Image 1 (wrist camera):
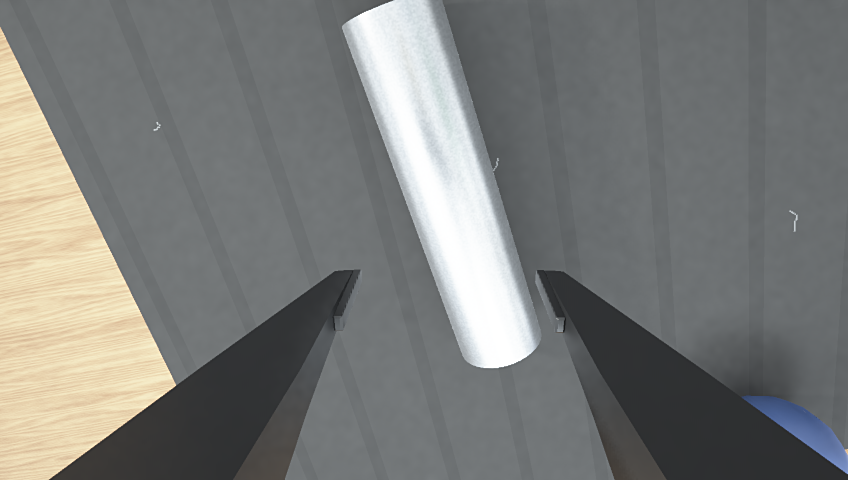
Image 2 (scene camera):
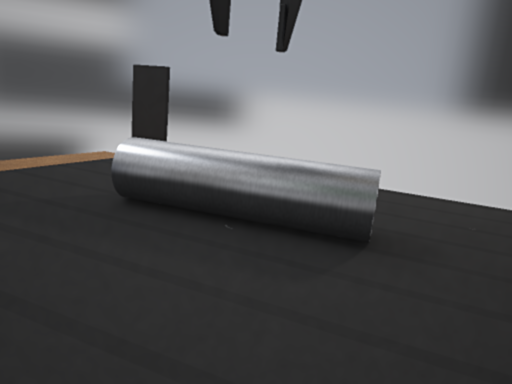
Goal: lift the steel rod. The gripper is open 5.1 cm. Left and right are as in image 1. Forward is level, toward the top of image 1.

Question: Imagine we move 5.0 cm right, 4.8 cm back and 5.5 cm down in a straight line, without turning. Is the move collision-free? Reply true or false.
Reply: true
